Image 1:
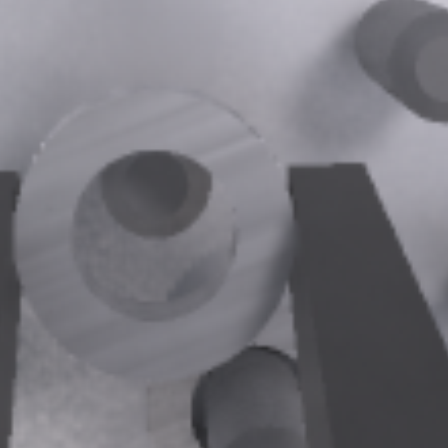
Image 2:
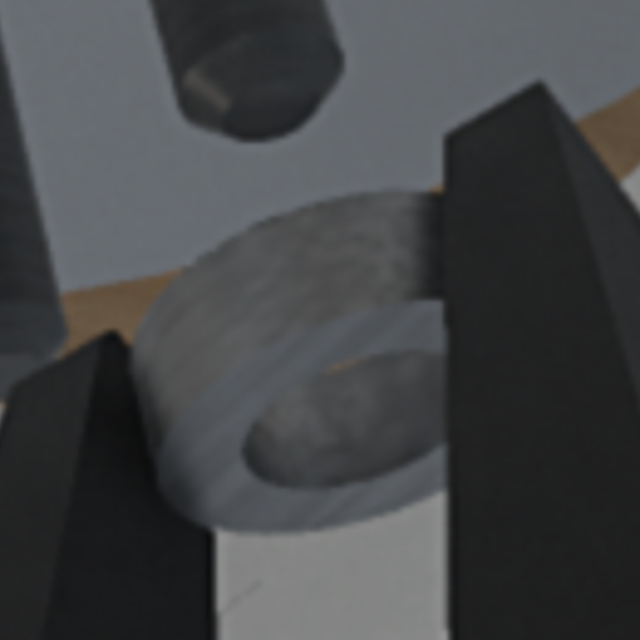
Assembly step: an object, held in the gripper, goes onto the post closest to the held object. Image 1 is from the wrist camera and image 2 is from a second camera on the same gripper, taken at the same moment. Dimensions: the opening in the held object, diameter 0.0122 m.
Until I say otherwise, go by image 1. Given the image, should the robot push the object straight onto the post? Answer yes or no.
Yes. It's lined up and straight, so slide it straight on.
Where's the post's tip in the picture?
x=155, y=184
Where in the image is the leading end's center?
x=154, y=219
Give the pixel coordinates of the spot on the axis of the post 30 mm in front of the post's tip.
x=157, y=255
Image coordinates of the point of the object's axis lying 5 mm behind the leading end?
x=154, y=231
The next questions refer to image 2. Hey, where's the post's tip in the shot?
x=270, y=112
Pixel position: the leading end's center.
x=328, y=309
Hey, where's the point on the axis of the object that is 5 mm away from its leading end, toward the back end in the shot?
x=355, y=397
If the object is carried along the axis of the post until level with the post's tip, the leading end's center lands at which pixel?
x=267, y=105
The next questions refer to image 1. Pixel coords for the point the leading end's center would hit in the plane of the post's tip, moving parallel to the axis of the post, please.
x=153, y=193
